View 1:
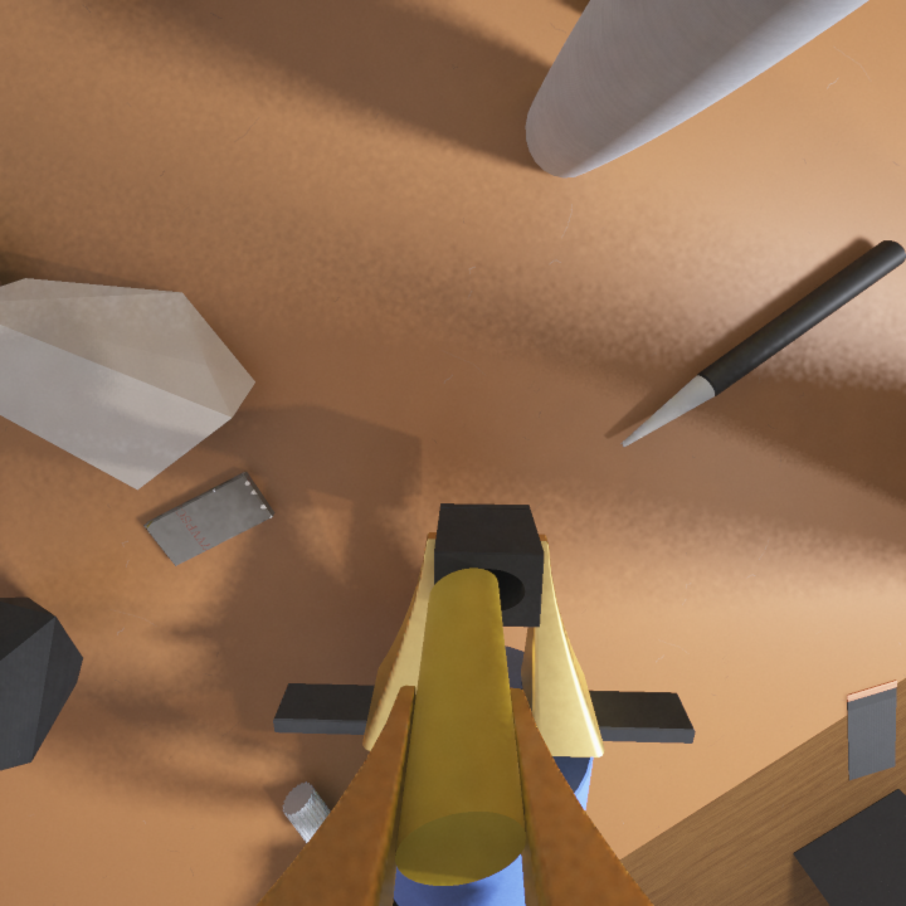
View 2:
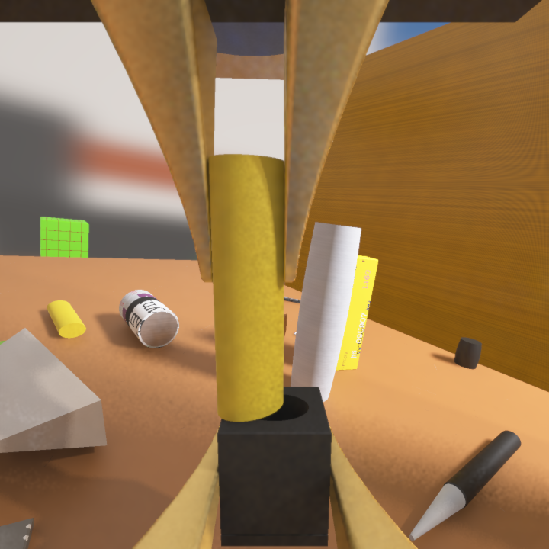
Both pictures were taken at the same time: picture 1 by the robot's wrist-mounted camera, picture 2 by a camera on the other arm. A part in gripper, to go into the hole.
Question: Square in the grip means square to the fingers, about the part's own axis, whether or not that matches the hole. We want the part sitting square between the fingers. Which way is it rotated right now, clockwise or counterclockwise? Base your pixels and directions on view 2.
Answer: Right now it's rotated counterclockwise, by 25.5°.
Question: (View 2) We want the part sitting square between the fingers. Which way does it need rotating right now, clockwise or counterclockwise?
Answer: It needs rotating clockwise, by 25.5°.
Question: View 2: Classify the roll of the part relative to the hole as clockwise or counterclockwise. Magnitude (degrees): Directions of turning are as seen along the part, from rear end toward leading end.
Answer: 25.5° counterclockwise
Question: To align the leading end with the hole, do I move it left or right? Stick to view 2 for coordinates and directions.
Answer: Right
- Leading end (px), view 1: (463, 592)
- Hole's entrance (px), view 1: (488, 590)
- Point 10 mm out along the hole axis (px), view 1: (489, 613)
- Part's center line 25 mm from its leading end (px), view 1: (462, 656)
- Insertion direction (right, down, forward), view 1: [0.03, -0.28, 0.96]
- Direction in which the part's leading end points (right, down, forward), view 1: [0.03, -0.28, 0.96]
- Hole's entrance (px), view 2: (274, 406)
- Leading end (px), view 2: (251, 405)
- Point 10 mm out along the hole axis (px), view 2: (274, 372)
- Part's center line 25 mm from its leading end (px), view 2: (250, 318)
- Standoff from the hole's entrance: 0 mm
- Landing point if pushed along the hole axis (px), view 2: (251, 407)
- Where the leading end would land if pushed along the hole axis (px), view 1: (463, 591)
